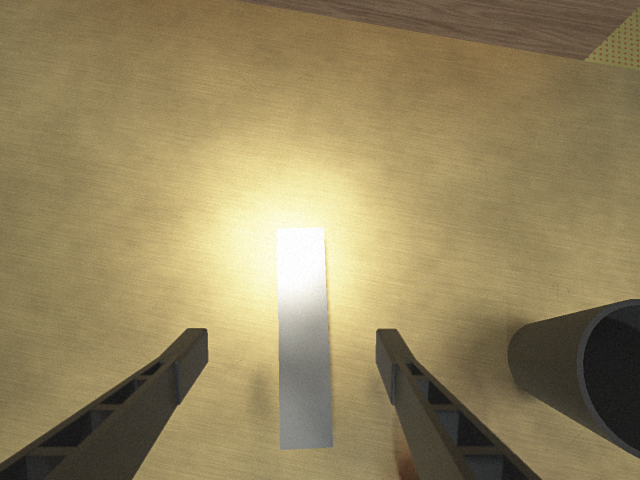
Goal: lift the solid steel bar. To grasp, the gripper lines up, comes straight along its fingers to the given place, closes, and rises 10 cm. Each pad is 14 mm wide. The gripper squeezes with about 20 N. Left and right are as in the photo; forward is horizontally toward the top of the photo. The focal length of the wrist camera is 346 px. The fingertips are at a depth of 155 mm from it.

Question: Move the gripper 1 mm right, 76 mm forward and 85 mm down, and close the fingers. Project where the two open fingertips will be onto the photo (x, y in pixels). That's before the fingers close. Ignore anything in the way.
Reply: (251, 230) and (352, 231)

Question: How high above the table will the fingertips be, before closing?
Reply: 42 mm

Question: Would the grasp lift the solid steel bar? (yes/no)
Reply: no
